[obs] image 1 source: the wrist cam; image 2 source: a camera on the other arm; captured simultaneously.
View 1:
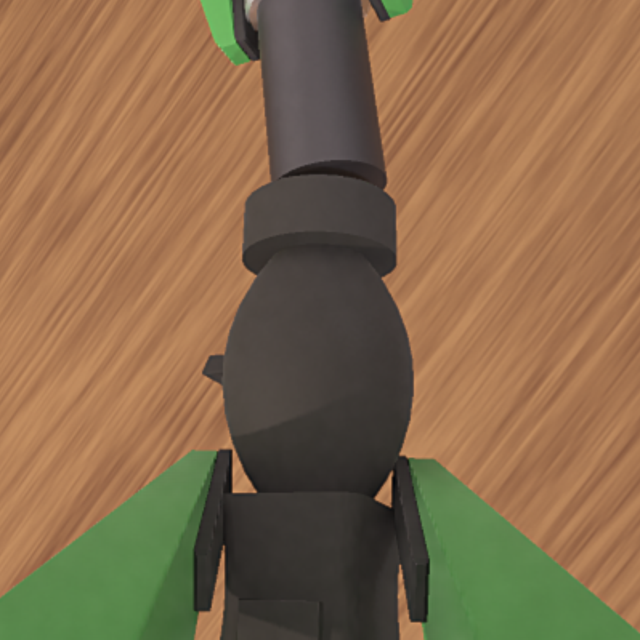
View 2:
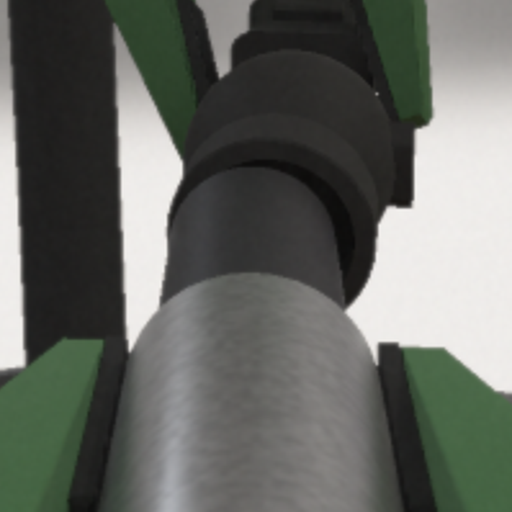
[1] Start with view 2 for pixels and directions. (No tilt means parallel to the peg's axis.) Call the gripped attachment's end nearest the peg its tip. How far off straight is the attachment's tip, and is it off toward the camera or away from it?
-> 2°, away from the camera

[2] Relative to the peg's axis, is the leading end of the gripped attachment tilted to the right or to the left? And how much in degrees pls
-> Left, 6 degrees

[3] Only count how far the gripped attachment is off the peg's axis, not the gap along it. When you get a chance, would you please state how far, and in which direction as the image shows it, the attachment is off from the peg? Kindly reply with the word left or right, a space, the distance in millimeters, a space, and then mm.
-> right 1.8 mm

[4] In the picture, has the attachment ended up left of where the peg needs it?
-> No

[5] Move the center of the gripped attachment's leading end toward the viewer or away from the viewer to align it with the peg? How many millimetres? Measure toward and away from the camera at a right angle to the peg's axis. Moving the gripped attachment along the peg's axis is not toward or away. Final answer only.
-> Toward, 0.3 mm
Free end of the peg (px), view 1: (329, 187)
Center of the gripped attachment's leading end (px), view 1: (319, 207)
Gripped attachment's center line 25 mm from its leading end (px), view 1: (317, 375)
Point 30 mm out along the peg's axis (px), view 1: (352, 389)
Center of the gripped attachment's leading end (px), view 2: (270, 239)
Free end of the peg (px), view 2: (252, 246)
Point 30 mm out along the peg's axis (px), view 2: (252, 157)
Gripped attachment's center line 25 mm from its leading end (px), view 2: (289, 160)
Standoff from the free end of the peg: 2.7 mm
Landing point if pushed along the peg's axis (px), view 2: (270, 248)
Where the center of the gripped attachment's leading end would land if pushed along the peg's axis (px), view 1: (318, 191)
